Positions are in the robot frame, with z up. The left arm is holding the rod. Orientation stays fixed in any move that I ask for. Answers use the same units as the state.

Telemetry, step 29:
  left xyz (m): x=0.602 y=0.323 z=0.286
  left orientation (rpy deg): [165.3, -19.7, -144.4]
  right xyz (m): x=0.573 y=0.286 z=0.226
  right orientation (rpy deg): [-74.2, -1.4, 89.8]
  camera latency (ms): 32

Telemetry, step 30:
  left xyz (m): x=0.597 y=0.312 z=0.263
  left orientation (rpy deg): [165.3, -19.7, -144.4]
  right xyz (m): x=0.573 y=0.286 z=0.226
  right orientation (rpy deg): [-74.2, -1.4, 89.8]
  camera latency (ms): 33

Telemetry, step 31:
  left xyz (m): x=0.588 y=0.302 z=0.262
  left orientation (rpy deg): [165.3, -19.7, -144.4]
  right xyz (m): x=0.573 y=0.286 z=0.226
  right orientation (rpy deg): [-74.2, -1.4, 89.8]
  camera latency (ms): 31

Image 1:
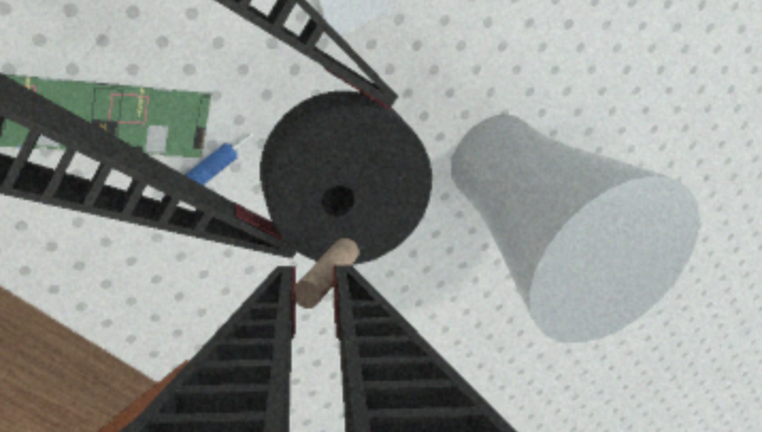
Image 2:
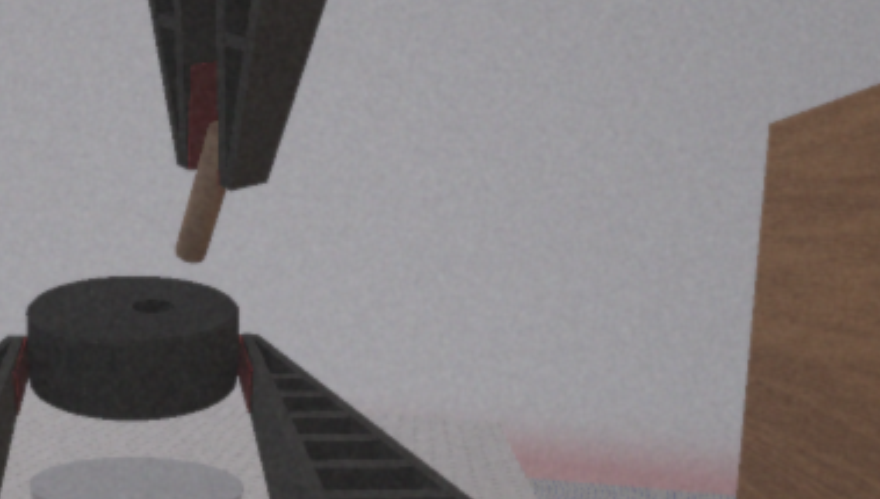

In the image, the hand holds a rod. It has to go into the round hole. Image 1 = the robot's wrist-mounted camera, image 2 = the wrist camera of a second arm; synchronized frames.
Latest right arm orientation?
[-74.2, -1.4, 89.8]
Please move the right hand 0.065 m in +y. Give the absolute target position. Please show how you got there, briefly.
Now at x=0.573 y=0.286 z=0.226
Move by x=0.000 y=0.065 z=0.000
x: 0.573 + 0.000 = 0.573
y: 0.286 + 0.065 = 0.351
z: 0.226 + 0.000 = 0.226
So: x=0.573 y=0.351 z=0.226
